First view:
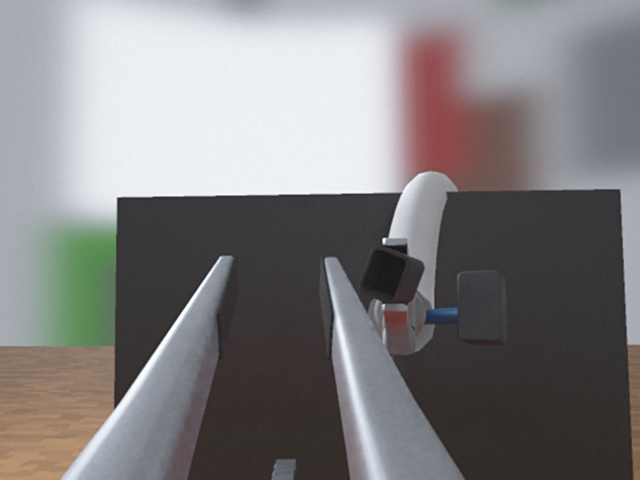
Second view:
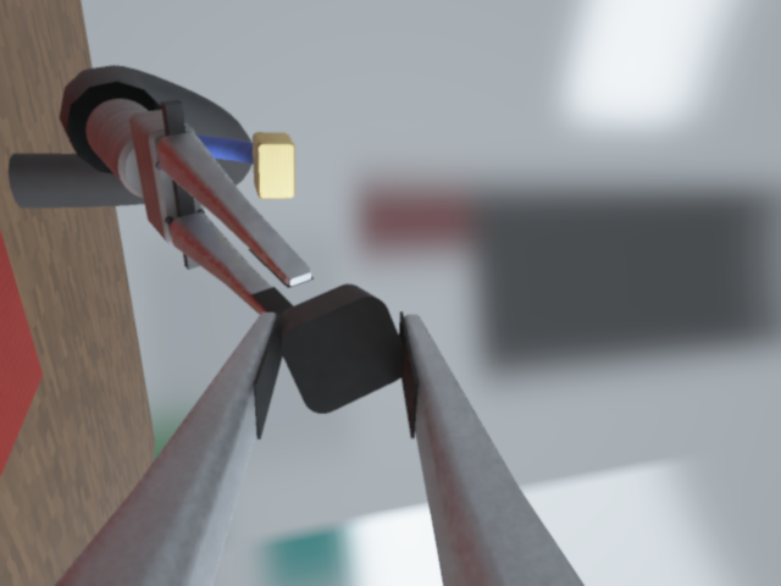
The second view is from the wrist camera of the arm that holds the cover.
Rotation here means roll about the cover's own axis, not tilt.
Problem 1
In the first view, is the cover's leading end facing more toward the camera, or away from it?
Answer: toward
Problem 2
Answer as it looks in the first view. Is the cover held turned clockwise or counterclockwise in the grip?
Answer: clockwise
